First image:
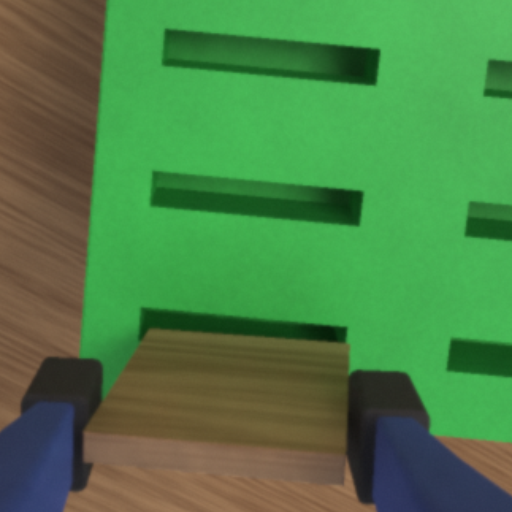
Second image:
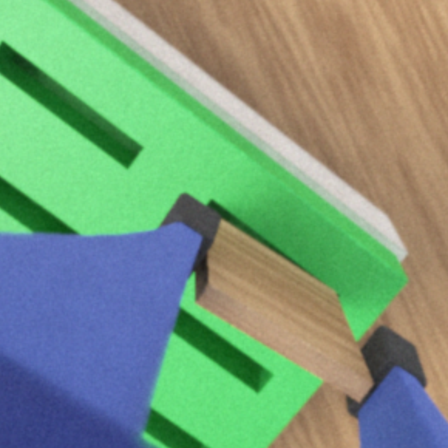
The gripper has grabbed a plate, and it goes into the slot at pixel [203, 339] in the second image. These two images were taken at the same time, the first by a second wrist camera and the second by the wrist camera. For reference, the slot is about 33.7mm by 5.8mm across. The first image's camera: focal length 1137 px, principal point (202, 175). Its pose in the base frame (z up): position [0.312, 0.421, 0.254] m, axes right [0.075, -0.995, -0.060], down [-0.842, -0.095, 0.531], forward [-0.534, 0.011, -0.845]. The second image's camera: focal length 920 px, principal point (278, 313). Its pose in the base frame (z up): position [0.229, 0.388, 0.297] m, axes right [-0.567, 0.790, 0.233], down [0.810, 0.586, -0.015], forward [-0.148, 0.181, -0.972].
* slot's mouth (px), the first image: (256, 198)
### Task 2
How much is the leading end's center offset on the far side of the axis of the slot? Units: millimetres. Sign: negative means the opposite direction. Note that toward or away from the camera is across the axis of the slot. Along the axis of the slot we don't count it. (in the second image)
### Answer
-21
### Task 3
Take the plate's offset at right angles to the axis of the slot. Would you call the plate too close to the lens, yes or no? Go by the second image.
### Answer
Yes
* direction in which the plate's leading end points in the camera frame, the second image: [-0.09, -0.36, 0.93]
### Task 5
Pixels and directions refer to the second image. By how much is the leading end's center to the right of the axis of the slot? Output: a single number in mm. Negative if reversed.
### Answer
10
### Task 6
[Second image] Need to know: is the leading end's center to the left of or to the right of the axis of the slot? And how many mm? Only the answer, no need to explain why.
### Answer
right, 10 mm
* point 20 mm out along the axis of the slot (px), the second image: (195, 373)
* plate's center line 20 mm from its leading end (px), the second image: (274, 292)
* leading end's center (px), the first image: (248, 347)
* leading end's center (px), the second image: (266, 258)
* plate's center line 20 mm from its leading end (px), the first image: (234, 390)
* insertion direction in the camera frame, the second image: [0.00, -0.30, 0.95]
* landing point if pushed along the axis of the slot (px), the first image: (248, 338)
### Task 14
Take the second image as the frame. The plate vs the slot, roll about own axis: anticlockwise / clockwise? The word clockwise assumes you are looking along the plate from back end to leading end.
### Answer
anticlockwise
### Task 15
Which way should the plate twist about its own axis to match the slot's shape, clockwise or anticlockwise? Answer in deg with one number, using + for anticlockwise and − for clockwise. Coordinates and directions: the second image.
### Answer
-3
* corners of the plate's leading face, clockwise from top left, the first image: (149, 328), (350, 343), (348, 367), (149, 351)
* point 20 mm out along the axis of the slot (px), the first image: (259, 225)
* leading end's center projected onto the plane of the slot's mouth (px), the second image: (266, 252)
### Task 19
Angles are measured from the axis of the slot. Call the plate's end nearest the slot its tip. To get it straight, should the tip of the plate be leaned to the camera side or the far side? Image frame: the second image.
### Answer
Lean it 3° to the far side.
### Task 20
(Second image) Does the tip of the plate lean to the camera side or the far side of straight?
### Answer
It leans to the camera side, by 3°.
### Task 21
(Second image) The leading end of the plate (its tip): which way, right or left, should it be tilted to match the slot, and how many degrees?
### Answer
Right, 6°
